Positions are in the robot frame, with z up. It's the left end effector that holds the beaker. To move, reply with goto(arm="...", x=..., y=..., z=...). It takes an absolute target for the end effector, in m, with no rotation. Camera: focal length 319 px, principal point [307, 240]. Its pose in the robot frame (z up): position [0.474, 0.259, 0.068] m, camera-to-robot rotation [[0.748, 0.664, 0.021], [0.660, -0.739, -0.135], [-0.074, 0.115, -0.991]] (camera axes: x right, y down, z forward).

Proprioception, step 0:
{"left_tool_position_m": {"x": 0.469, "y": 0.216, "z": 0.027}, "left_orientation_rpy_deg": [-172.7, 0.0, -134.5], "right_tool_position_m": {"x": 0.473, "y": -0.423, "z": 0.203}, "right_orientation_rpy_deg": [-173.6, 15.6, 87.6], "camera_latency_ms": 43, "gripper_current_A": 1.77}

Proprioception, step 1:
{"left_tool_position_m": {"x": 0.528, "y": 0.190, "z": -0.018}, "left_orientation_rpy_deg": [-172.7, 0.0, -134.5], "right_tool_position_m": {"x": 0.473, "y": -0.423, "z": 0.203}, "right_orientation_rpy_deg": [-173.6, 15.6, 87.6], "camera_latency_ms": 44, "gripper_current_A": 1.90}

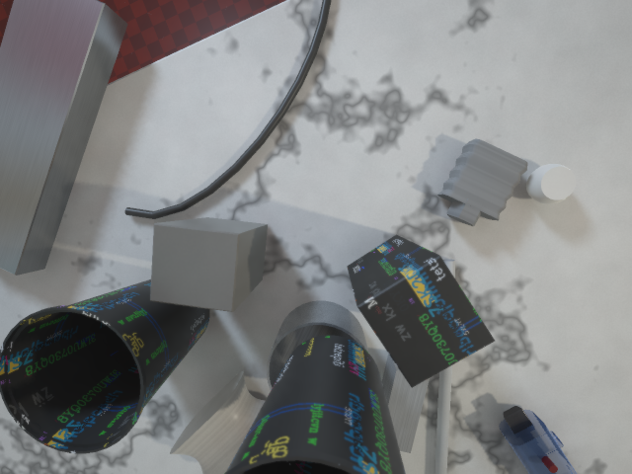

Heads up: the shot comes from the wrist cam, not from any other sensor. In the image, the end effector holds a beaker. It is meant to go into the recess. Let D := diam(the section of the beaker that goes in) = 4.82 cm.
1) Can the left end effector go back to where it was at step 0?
goto(arm="left", x=0.469, y=0.216, z=0.027)
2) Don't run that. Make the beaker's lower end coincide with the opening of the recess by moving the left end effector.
goto(arm="left", x=0.523, y=0.186, z=-0.024)
